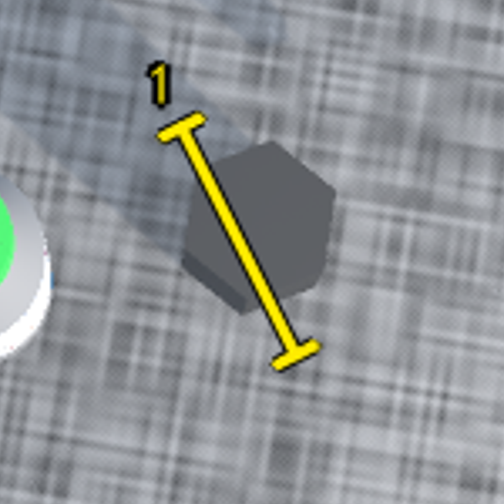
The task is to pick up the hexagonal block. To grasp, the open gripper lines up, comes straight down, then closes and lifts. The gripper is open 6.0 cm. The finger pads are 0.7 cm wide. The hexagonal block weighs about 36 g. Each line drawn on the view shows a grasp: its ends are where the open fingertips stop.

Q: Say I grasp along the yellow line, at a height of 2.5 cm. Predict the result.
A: It's held firmly, and lifts cleanly.
